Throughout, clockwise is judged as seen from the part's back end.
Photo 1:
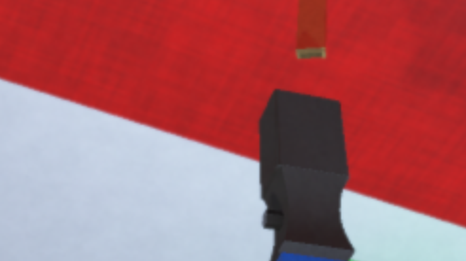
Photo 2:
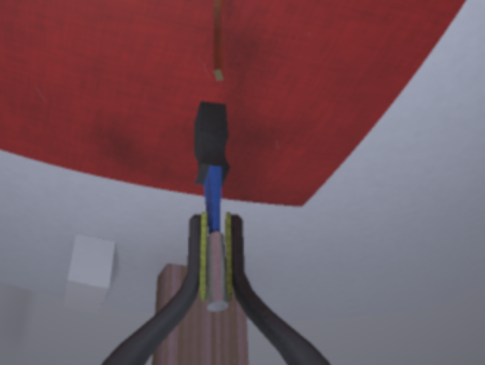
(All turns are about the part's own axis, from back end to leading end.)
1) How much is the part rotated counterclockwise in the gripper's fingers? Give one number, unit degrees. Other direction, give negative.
-12
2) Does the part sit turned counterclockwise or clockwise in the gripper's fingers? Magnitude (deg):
clockwise, 12°
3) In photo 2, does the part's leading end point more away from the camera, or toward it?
away
